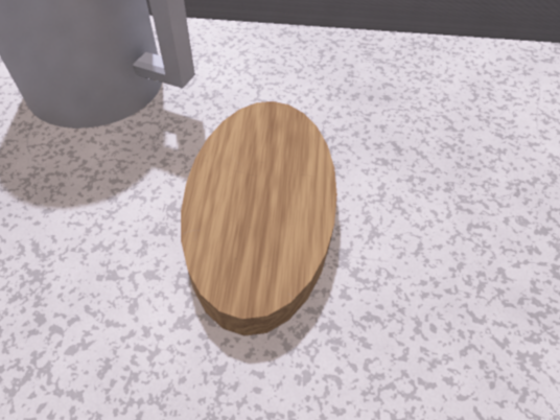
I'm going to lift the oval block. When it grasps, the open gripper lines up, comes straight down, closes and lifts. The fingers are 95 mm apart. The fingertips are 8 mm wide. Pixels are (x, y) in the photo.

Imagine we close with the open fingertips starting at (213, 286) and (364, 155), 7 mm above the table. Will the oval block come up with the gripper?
No
